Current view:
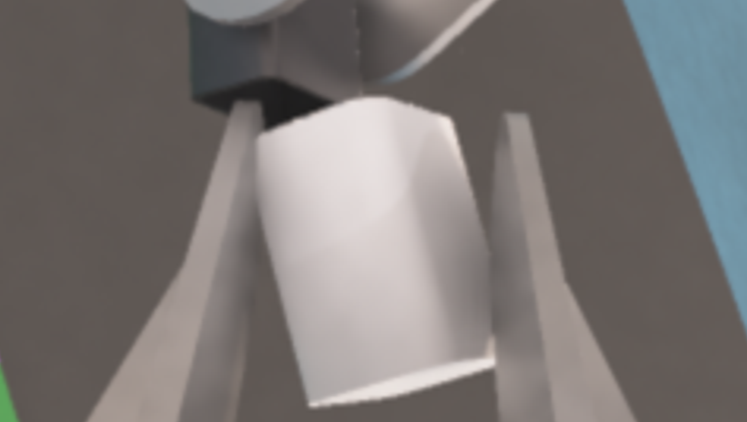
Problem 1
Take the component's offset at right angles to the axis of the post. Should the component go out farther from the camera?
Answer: Yes
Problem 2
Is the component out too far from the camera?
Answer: No
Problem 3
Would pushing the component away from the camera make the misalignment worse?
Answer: No
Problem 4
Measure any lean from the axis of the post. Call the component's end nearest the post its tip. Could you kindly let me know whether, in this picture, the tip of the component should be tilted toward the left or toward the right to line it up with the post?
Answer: The tip should be tilted toward the right.
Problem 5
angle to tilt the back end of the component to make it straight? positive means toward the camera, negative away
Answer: +4°
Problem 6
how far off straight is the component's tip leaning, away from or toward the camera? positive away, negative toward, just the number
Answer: -4°
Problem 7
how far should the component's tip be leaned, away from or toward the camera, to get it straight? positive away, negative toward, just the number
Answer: +4°
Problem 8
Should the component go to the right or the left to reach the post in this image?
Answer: The left
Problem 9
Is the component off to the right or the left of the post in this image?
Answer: The right
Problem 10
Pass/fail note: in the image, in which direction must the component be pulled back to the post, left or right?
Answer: Left
